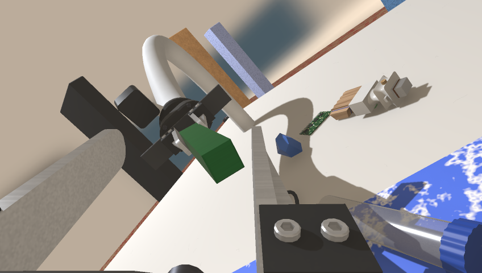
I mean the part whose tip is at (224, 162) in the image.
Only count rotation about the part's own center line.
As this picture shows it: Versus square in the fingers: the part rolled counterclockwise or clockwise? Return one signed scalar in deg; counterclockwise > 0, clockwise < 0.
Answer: -15

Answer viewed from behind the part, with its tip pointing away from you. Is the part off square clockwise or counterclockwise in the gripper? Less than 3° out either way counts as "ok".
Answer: counterclockwise

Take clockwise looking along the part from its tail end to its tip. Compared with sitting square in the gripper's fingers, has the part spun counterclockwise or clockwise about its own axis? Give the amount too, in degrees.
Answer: 15° counterclockwise
